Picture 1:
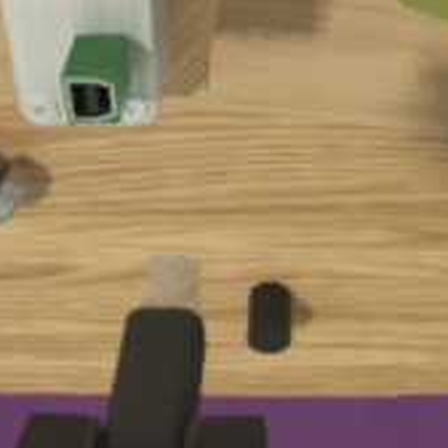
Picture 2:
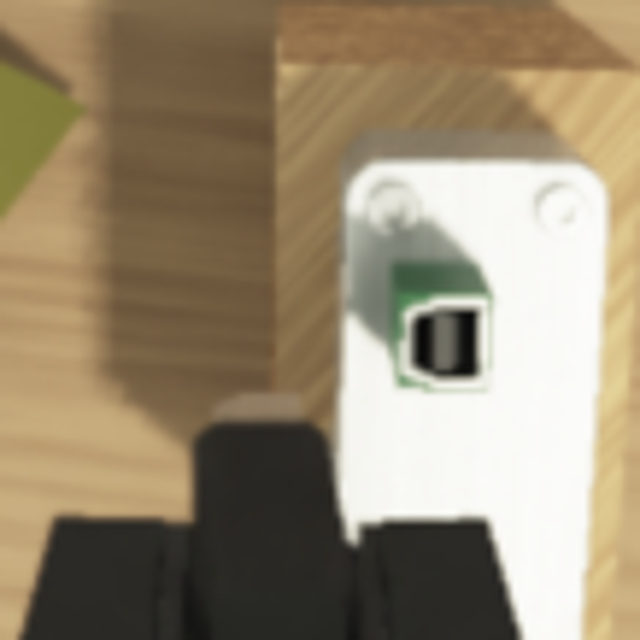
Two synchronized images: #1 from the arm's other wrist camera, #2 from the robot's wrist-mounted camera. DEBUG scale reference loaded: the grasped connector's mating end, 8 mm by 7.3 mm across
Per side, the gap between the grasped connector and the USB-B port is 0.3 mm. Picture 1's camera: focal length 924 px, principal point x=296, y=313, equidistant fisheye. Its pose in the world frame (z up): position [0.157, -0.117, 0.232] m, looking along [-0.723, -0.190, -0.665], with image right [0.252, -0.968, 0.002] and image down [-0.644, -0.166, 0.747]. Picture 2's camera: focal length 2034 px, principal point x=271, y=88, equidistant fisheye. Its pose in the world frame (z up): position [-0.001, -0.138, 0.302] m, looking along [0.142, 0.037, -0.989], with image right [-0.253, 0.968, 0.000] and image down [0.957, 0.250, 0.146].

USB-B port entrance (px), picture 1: x=91, y=100
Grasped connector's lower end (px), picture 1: x=177, y=271
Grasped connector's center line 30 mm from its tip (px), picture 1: x=150, y=432
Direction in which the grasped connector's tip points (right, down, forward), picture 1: [0.04, -0.75, 0.66]
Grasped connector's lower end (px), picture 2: x=256, y=435
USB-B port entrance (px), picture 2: x=445, y=343
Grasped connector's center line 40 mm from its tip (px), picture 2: x=274, y=614
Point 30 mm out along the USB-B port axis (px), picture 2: x=471, y=428
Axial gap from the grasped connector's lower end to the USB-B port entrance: 41.9 mm
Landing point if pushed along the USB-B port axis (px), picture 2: x=259, y=313
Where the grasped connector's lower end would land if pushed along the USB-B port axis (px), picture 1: x=197, y=111
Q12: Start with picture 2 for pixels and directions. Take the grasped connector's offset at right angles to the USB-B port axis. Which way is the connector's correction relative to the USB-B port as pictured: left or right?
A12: Right
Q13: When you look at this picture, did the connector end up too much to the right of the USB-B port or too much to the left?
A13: left
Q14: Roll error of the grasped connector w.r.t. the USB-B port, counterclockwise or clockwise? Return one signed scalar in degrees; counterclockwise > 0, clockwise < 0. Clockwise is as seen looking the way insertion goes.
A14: 1
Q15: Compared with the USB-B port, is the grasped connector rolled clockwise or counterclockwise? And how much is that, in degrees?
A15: Counterclockwise, 1°
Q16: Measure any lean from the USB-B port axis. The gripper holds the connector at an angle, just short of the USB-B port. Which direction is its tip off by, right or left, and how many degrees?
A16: Left, 2 degrees
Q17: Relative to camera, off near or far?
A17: Near
